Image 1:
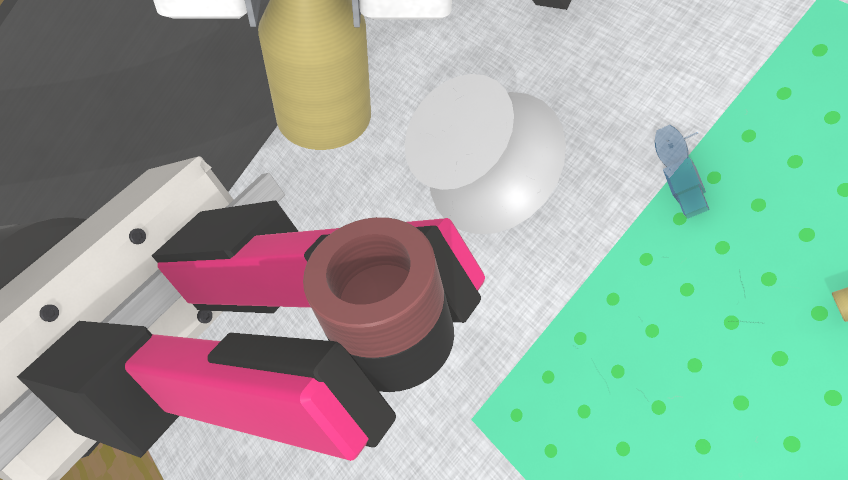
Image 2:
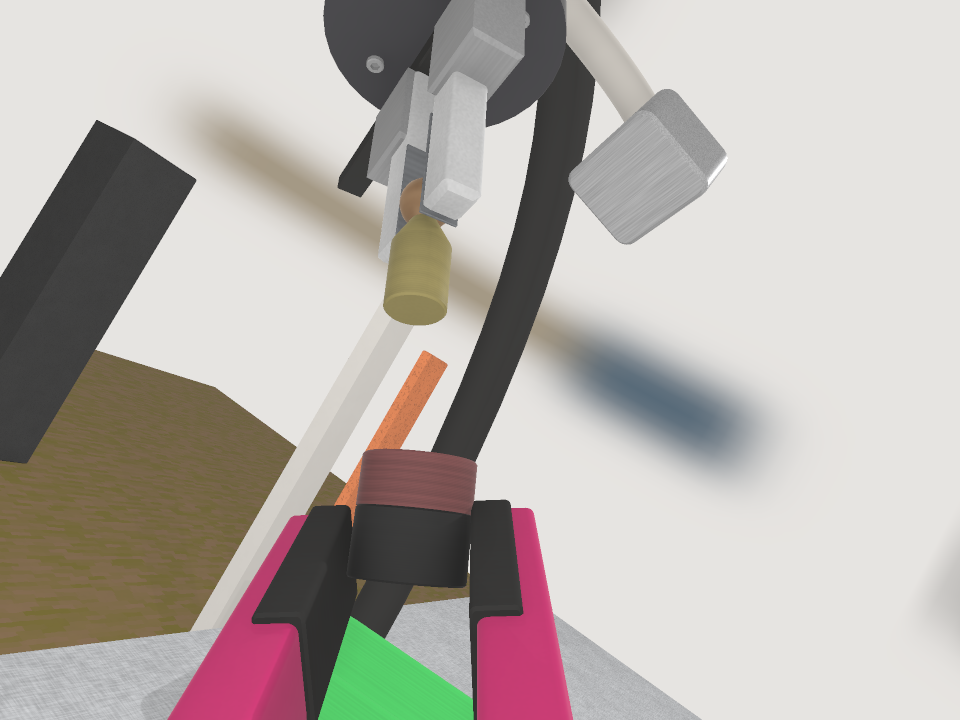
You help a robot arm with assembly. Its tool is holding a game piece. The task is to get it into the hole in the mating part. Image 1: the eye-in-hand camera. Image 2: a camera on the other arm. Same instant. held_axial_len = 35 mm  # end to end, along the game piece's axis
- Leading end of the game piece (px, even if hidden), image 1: x=324, y=116
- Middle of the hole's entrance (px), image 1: x=368, y=268
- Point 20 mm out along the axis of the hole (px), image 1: x=338, y=191
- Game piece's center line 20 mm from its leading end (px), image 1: x=309, y=3
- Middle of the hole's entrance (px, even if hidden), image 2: x=420, y=458
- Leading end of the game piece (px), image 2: x=414, y=310
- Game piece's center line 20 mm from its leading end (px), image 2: x=422, y=235
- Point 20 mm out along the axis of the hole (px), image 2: x=431, y=364
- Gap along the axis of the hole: 31 mm
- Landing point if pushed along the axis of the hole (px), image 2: x=397, y=454
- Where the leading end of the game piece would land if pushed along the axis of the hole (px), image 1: x=371, y=244
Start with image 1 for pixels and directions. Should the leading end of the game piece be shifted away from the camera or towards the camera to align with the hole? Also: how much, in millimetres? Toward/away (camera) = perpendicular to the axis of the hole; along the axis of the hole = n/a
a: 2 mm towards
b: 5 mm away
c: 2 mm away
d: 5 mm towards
d
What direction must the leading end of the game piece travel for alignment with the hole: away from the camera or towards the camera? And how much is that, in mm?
Towards, 5 mm
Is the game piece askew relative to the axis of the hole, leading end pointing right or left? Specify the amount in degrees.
Left, 9°
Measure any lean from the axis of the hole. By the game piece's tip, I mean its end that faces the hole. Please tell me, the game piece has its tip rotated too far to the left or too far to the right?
Too far to the left.
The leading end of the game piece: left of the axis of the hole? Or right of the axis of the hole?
Right
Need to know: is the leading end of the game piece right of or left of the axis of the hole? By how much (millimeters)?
Right, 2 mm
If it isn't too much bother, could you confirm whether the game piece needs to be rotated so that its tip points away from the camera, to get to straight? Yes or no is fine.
No
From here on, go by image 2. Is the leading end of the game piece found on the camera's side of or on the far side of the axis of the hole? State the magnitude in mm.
Camera's side, 2 mm
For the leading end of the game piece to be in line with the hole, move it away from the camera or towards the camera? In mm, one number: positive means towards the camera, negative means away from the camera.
-2
